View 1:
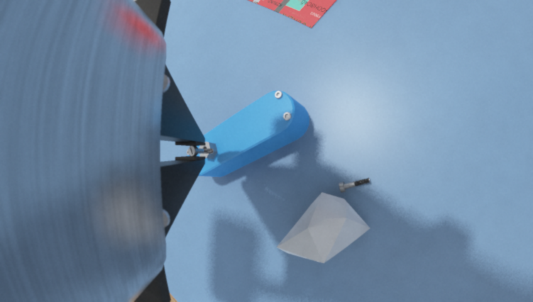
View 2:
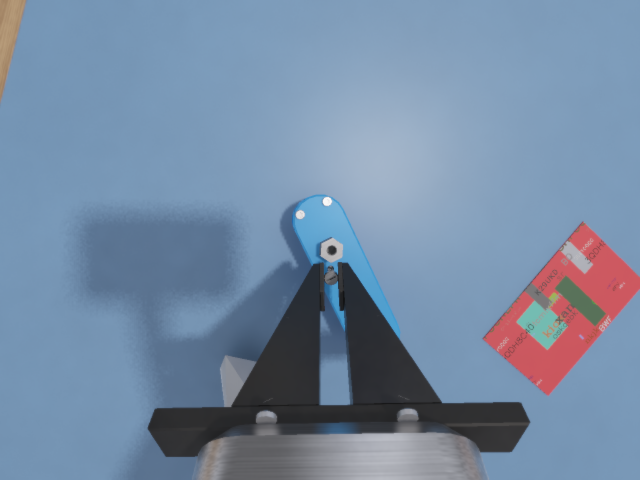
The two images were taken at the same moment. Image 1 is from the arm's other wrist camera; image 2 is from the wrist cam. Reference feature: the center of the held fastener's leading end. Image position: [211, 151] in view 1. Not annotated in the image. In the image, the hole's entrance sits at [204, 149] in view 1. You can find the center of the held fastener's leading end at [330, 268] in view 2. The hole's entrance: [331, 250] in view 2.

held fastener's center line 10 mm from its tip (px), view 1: [199, 151]
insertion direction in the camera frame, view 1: [0.51, 0.12, 0.85]
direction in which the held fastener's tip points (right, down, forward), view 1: [0.45, 0.00, 0.89]
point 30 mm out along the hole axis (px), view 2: [343, 260]
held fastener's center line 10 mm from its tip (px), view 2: [330, 274]
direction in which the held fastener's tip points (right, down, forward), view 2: [0.02, -0.16, 0.99]
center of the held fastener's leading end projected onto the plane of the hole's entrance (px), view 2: [330, 268]
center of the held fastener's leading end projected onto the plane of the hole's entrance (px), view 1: [213, 151]
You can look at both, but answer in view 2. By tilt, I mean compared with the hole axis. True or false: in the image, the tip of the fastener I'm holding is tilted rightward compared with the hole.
True
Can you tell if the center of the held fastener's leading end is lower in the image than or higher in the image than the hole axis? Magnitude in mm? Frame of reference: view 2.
8 mm lower
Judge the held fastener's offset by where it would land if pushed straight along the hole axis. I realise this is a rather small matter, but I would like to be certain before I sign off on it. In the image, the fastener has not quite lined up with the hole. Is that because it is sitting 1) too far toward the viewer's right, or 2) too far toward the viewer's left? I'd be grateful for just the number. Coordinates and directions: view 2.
2
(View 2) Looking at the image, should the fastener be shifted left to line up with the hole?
No
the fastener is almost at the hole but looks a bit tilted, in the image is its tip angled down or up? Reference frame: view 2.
its tip is angled up.
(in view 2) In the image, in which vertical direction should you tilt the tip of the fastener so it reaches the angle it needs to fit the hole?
Down
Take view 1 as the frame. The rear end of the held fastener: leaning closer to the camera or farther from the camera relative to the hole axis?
closer
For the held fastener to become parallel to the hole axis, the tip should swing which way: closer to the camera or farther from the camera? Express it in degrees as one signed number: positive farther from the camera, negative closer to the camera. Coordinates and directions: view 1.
-4.9
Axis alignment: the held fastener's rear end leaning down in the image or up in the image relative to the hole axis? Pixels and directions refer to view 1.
down
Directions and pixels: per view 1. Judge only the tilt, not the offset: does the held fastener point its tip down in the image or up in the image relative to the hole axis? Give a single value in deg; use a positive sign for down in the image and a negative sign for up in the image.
-6.2
